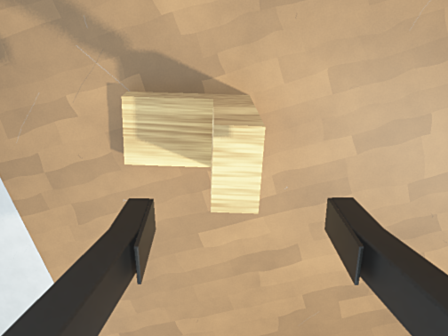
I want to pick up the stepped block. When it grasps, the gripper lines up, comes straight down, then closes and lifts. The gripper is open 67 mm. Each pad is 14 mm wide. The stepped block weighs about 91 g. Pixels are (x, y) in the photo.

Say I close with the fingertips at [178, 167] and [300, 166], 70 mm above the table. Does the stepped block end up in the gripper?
Yes
